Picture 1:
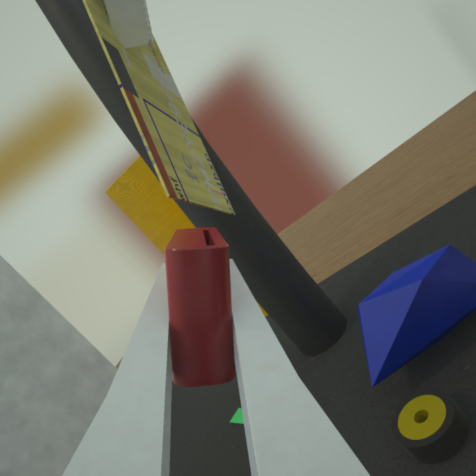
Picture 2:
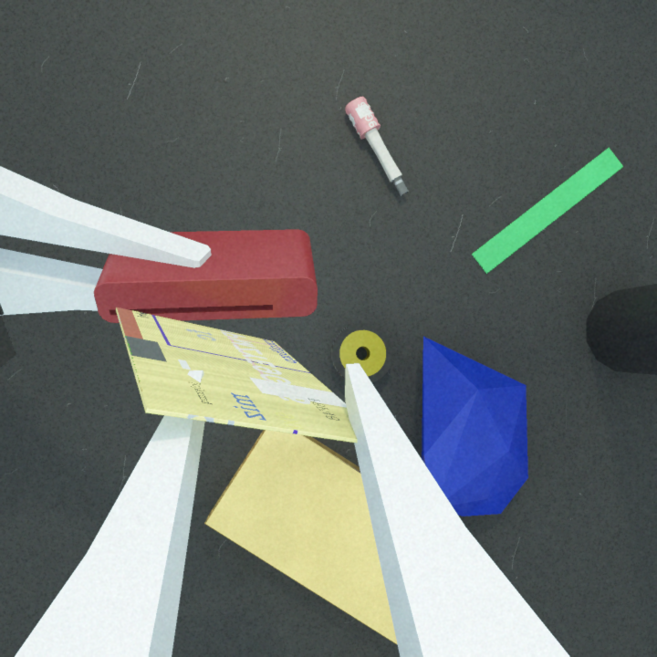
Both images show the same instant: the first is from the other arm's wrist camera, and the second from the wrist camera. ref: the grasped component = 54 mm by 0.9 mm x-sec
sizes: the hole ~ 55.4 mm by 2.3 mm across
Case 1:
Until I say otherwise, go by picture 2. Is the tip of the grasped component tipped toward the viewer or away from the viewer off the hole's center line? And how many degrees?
24 deg away

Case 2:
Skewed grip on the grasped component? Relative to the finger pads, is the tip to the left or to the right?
left

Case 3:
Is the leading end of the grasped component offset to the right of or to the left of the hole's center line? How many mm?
3.2 mm right

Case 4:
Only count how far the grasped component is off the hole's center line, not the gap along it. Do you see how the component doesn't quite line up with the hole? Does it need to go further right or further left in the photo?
It needs to go further left.

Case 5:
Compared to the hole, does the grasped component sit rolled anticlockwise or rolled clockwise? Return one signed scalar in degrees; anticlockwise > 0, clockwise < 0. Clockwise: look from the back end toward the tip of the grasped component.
-22

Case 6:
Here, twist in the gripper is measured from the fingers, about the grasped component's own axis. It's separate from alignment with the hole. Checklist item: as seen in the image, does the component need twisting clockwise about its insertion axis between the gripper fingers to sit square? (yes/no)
No

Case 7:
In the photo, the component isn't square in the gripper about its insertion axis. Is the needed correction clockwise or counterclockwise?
Counterclockwise

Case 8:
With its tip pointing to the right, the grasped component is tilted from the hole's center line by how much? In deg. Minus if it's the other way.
-12

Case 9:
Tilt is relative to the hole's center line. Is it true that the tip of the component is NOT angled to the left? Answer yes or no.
no
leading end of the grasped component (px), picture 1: [207, 207]
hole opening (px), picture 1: [207, 236]
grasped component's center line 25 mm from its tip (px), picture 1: [178, 142]
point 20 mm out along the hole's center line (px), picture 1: [204, 173]
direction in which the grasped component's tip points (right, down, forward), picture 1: [0.41, 0.90, -0.17]
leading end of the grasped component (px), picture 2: [199, 326]
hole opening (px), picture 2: [192, 310]
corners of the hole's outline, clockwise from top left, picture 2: [109, 310], [272, 304], [272, 310], [110, 315]
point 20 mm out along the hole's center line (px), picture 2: [186, 345]
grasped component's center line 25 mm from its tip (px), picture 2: [215, 347]
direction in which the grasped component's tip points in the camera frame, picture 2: [-0.39, -0.25, 0.89]
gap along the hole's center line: 9.1 mm
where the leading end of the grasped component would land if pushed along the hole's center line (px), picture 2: [201, 310]
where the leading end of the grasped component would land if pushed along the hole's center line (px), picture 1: [209, 235]

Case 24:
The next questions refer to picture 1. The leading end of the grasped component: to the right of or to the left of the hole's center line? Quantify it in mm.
0.4 mm right
